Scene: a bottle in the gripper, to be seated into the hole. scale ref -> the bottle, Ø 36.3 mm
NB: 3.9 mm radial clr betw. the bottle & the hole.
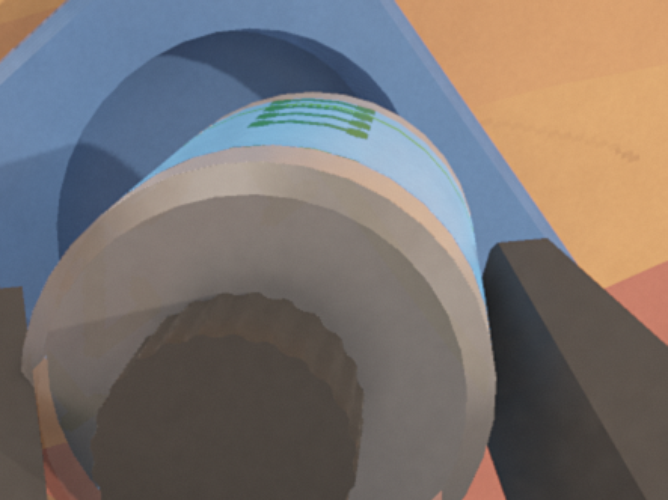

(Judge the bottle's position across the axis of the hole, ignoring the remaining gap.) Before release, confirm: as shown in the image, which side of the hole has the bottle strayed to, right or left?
Right

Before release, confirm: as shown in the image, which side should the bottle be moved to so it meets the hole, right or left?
Left

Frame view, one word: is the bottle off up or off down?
down

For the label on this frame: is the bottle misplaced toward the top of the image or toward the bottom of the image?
Bottom

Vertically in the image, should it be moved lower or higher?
Higher

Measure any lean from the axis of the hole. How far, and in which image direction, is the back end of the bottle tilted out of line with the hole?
18° to the left

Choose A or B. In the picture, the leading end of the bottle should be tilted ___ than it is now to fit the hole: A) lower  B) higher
A

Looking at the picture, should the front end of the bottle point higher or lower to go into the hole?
lower
